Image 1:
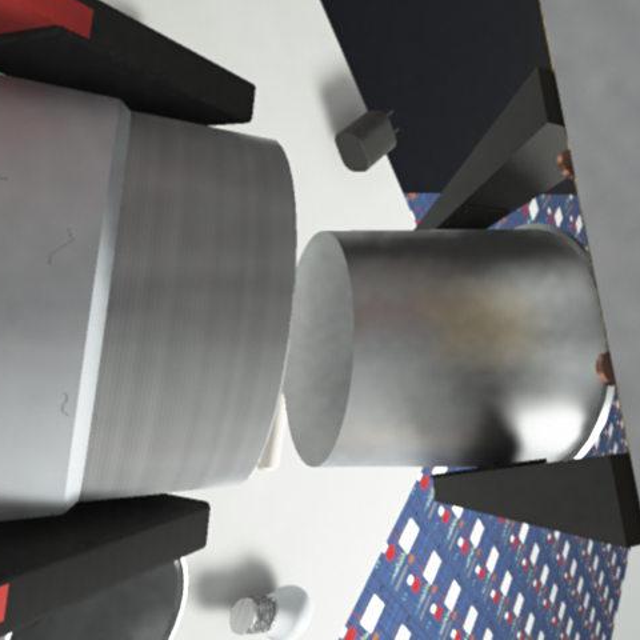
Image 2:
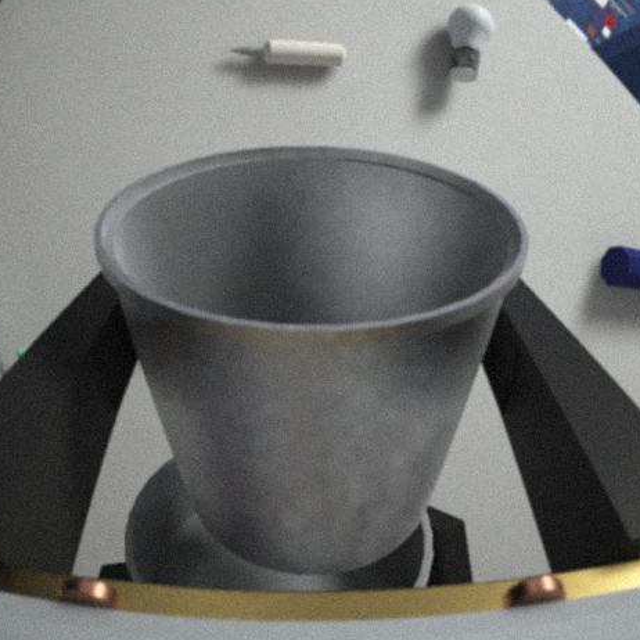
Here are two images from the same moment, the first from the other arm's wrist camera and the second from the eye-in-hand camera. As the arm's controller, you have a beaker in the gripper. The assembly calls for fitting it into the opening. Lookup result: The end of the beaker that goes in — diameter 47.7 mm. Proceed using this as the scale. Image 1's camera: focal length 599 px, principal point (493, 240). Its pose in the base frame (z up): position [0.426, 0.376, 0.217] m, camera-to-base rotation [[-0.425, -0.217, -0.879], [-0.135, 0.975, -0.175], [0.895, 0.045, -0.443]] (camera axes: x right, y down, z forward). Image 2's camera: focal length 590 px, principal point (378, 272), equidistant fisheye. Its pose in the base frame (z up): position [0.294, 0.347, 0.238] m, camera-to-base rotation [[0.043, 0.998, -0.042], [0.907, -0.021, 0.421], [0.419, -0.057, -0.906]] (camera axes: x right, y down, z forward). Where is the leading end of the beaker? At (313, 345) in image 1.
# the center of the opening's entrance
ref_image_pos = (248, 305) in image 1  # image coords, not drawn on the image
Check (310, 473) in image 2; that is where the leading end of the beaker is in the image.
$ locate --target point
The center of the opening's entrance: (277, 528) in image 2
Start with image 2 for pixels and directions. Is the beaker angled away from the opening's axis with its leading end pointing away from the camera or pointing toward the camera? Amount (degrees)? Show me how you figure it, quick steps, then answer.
Leading end at (310, 473)
50 mm back along its center line: (311, 245)
If it were straight, that would be at (318, 243)
The difference has a component of 2.1 px toward the camera
At about 2.89 px/mm, that's 2.1 / 2.89 = 0.7 mm
Its back end leans asin(0.7 / 50) = 1° that way, so its leading end points away from the camera
Final answer: Away, 1°

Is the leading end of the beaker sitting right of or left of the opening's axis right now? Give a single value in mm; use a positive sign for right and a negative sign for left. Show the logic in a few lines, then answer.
Leading end at (310, 473), opening at (277, 528)
Gap along the axis ≈ 13.8 mm
Pushed straight in, it lands at (309, 516)
Its miss has a component of 31.8 px right
Scale that way ≈ 4.74 px/mm
Offset = 31.8 / 4.74 = 6.7 mm
Final answer: 6.7

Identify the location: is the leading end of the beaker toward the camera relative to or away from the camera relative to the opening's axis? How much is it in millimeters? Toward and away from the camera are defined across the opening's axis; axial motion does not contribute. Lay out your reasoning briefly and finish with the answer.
Image 2: leading end at (310, 473), opening at (277, 528)
Image 1: leading end at (313, 345), opening at (248, 305)
Let g be the gap along the axis, d the offset away from image 2's camera, and s the offset to the right in image 2
s ≈ 6.7 mm
In image 2 it looks 10.8 mm out along the axis: 0.6 g + 0.8 d - 0.04 s = 10.8
In image 1 it looks 13.2 mm out along the axis: 0.98 g - 0.19 d + 0.05 s = 13.2
Solving: g = 13.8 mm, d = 3.5 mm
Final answer: Away, 3.5 mm

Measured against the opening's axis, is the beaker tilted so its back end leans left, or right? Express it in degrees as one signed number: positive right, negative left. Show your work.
Leading end at (310, 473)
50 mm back along its center line: (311, 245)
If it were straight, that would be at (318, 243)
The difference has a component of 7.5 px left
At about 6.7 px/mm, that's 7.5 / 6.7 = 1.1 mm
Its back end leans asin(1.1 / 50) = 1° that way, so its leading end points right
Final answer: -1

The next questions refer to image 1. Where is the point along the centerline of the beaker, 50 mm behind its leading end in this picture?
(511, 343)

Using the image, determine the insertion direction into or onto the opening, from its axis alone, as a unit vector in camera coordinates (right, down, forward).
[-0.83, -0.11, -0.54]

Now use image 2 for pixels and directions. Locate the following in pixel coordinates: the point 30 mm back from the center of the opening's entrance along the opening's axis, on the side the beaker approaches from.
(273, 426)

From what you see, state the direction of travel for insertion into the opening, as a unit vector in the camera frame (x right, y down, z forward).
[-0.09, 0.88, 0.47]

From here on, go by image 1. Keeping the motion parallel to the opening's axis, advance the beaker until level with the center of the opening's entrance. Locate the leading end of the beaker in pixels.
(242, 343)
